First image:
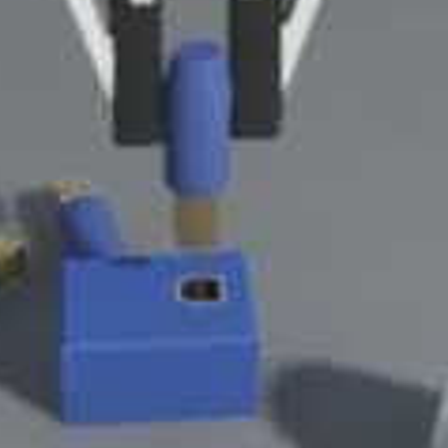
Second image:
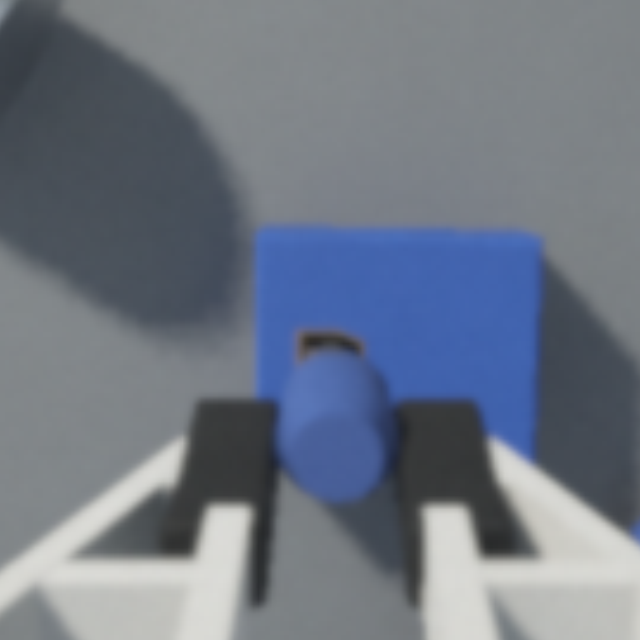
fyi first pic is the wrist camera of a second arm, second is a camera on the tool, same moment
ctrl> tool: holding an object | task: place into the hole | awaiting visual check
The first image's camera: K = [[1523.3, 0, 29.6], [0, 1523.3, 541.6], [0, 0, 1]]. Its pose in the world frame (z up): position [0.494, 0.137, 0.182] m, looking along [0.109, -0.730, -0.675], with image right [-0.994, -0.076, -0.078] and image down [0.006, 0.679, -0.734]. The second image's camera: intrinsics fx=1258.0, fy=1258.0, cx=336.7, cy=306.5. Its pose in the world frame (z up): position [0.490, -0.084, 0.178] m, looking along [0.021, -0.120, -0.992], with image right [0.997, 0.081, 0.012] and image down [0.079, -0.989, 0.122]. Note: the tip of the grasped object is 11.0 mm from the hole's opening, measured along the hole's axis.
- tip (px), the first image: (196, 239)
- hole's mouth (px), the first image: (200, 289)
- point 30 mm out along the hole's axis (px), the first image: (199, 146)
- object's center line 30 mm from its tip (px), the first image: (197, 88)
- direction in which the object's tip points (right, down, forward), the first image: [0.07, 0.74, 0.67]
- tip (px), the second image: (337, 381)
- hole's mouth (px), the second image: (330, 366)
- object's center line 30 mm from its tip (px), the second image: (337, 440)
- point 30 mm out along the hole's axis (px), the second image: (332, 414)
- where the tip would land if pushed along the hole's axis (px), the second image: (336, 366)
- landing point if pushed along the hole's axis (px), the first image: (196, 289)
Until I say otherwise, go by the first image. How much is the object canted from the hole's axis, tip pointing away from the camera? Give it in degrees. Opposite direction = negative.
0
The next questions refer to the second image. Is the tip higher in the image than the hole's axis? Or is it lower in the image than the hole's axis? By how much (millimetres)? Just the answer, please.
0.0 mm
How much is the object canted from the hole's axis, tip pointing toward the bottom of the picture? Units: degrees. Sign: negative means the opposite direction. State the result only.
0
